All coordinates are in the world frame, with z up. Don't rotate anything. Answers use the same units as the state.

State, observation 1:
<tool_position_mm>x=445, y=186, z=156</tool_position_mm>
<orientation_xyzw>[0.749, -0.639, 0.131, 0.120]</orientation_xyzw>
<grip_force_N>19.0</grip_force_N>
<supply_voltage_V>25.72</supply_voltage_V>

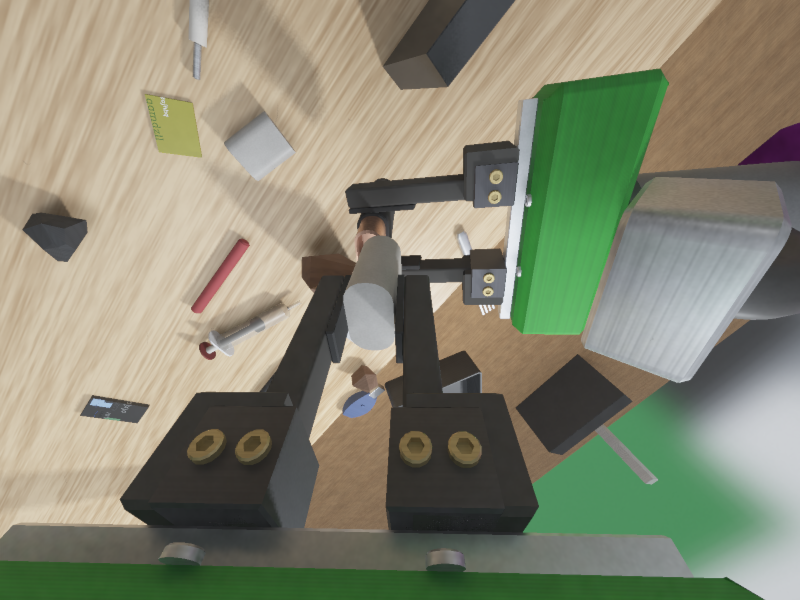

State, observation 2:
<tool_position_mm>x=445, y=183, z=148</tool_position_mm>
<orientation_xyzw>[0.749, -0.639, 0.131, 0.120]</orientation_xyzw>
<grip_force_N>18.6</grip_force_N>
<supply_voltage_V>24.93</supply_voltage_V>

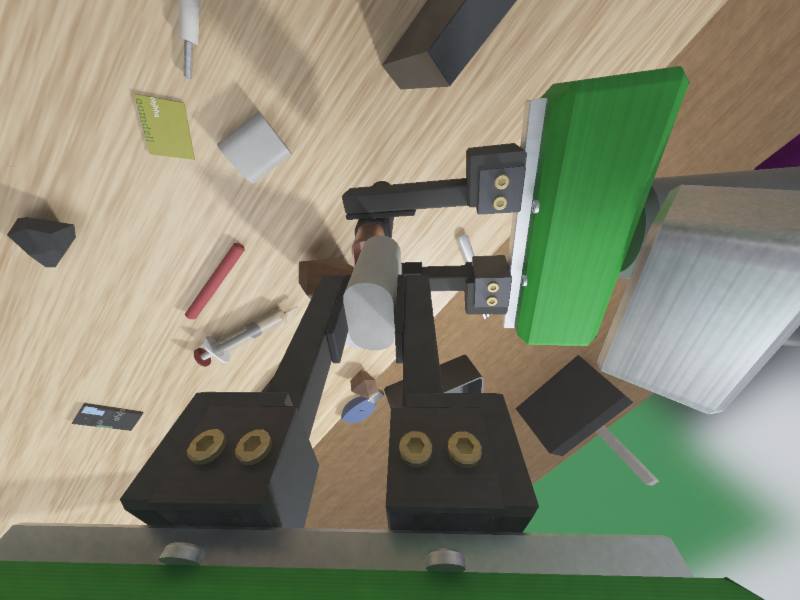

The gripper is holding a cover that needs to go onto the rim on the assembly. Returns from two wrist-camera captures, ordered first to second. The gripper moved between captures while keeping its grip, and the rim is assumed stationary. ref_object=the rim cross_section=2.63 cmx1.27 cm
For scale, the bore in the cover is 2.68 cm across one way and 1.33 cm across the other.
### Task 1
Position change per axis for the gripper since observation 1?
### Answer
x=0, y=-3, z=-8
